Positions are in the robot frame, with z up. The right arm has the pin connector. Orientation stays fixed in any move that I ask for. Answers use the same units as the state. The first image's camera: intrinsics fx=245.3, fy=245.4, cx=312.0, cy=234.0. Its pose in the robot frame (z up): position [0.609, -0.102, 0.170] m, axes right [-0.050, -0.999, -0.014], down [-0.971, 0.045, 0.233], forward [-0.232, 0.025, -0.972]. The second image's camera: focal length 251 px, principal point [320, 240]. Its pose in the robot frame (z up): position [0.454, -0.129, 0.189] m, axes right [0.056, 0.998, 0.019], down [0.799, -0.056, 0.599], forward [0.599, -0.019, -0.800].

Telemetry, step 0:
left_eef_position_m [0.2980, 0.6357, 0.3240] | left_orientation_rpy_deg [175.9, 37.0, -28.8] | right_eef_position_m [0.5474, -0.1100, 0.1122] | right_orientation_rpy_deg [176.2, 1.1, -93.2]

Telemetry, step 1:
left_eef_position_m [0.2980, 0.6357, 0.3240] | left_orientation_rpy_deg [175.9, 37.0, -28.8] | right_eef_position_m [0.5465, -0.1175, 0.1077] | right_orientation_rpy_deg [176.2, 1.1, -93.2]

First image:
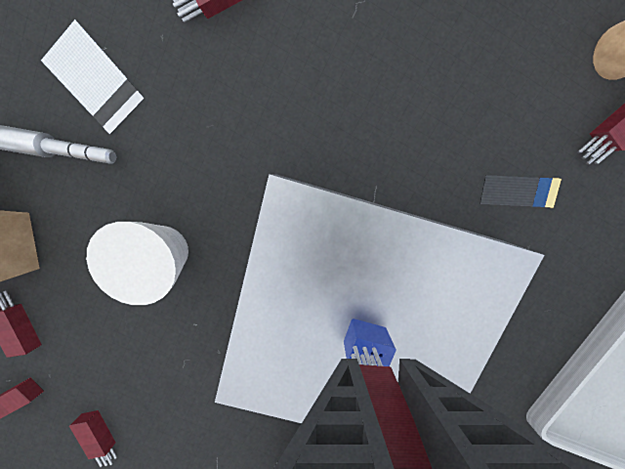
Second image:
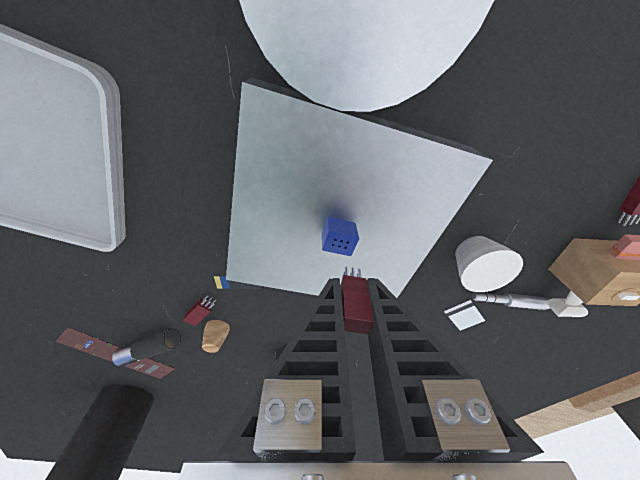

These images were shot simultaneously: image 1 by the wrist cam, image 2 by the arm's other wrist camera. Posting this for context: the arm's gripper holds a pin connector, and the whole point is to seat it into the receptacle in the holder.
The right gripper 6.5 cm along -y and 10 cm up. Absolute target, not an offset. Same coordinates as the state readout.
[0.5465, -0.1825, 0.2077]

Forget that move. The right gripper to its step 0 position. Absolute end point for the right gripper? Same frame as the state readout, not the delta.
[0.5474, -0.1100, 0.1122]

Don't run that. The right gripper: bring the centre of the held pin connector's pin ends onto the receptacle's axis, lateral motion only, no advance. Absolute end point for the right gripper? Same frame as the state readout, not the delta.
[0.5360, -0.1226, 0.1077]
